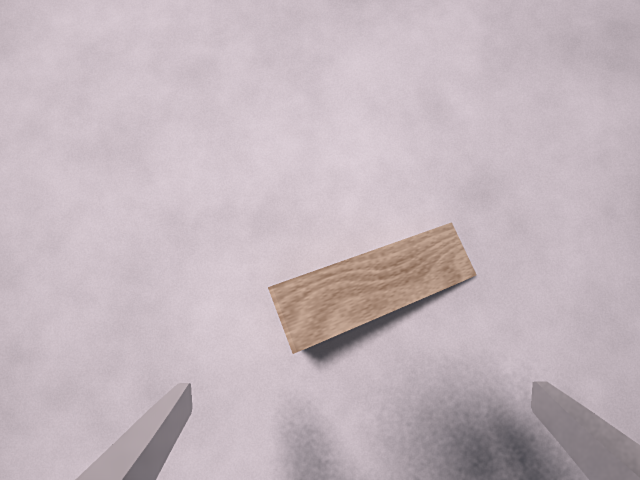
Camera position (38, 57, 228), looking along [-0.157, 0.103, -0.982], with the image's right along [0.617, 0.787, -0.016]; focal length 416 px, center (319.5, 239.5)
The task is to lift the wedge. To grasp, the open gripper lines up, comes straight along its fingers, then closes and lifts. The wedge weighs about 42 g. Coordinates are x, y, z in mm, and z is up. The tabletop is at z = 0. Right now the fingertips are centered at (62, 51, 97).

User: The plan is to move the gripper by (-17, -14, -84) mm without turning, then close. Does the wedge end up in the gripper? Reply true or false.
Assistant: false

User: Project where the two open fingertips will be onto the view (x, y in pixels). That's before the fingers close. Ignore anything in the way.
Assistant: (202, 356) and (406, 355)

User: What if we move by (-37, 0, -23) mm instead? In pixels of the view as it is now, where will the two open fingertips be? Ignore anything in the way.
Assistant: (154, 301) and (431, 299)
